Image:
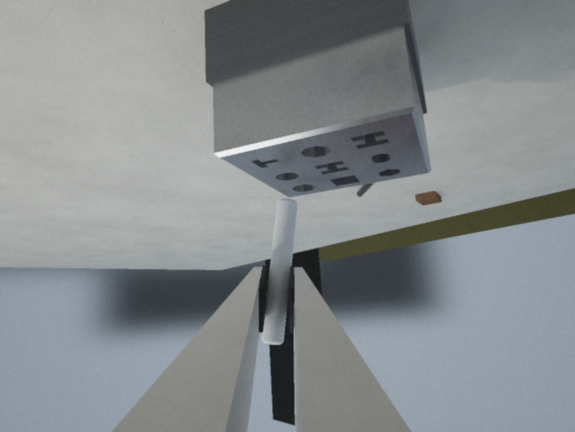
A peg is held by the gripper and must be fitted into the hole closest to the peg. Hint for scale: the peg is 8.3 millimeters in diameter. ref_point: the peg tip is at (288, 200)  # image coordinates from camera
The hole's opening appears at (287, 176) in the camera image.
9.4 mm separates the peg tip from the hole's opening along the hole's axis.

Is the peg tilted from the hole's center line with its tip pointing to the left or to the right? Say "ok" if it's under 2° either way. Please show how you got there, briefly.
Tip at (288, 200)
50 mm back along its center line: (273, 328)
If it were straight, that would be at (296, 329)
The difference has a component of 22.3 px to the left
At about 2.66 px/mm, that's 22.3 / 2.66 = 8.4 mm
Its back end leans asin(8.4 / 50) = 10° that way, so its tip points to the right
So: Right
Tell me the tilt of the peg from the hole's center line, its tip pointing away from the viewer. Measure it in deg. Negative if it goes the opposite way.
-1
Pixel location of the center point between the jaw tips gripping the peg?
(278, 285)
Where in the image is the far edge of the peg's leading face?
(288, 202)
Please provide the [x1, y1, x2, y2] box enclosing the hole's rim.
[275, 172, 299, 180]
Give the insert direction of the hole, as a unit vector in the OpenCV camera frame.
[-0.06, -0.97, 0.22]
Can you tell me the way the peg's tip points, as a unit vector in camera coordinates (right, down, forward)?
[0.11, -0.97, 0.20]
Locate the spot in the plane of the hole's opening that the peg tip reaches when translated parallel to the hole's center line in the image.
(286, 178)
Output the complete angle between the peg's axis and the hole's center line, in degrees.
10
